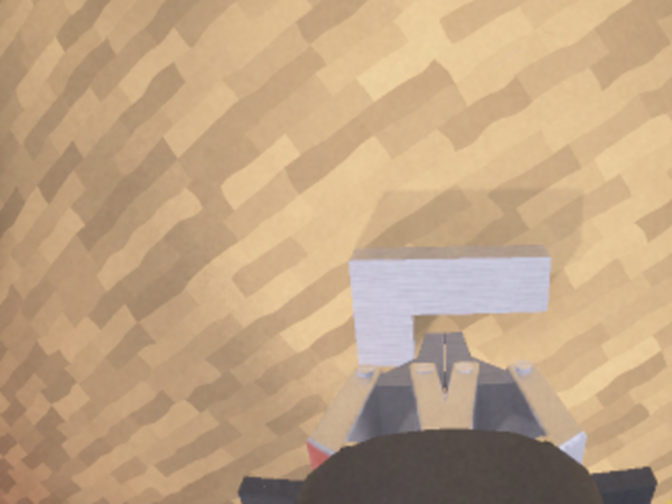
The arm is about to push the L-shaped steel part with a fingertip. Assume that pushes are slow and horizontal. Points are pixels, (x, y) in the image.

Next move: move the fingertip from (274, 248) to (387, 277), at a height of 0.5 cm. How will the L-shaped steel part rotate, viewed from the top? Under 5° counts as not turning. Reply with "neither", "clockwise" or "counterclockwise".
neither
